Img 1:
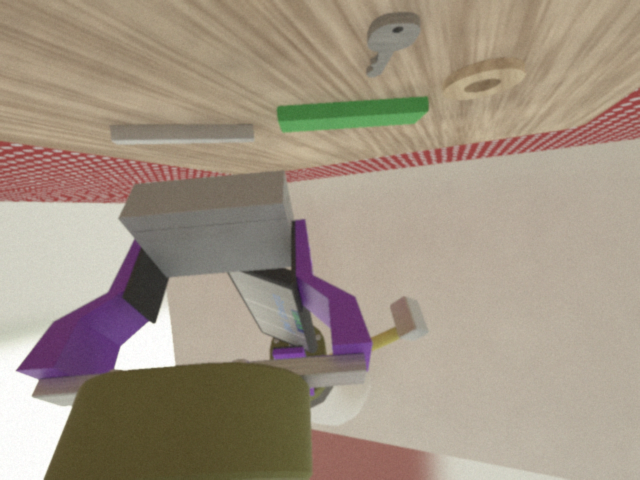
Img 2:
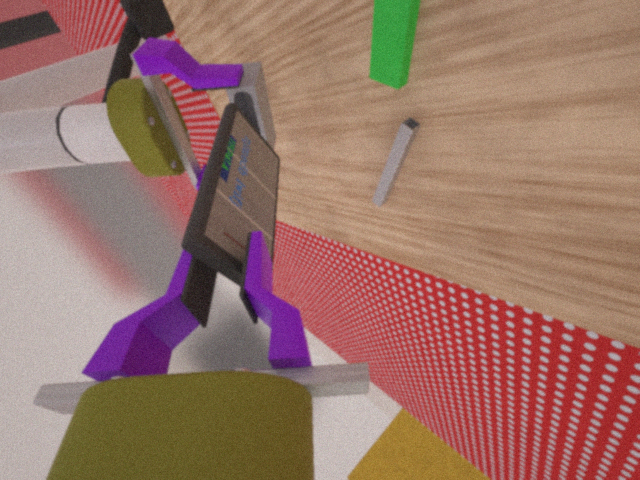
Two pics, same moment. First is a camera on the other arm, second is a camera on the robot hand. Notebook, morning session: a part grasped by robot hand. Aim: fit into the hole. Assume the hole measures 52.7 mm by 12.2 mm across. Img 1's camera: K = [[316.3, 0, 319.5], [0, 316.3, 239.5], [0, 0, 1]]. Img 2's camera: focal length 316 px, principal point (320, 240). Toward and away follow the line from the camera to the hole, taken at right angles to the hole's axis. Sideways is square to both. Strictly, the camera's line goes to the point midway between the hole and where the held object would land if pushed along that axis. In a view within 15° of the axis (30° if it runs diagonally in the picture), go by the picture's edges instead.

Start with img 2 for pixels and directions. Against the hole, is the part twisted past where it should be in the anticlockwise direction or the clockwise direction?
anticlockwise

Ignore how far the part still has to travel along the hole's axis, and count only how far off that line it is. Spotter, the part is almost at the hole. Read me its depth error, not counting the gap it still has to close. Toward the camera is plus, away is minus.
+9.0 mm

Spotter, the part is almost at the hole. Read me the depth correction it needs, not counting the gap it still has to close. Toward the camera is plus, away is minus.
-9.0 mm

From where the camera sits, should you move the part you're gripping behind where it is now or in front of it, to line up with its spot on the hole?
Behind

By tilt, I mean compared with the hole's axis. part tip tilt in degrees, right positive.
-2

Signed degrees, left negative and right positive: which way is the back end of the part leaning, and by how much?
+2°

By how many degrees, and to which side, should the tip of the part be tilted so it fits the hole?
2° to the right

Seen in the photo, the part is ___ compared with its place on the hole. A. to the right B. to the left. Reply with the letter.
A

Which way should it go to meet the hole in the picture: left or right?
Left

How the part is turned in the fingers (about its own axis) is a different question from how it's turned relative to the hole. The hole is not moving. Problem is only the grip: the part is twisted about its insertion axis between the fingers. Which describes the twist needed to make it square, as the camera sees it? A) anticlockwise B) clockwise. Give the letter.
B

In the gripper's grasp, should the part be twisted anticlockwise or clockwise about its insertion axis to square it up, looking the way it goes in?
Clockwise

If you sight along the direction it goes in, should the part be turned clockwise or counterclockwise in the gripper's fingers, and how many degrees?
Clockwise, 26 degrees
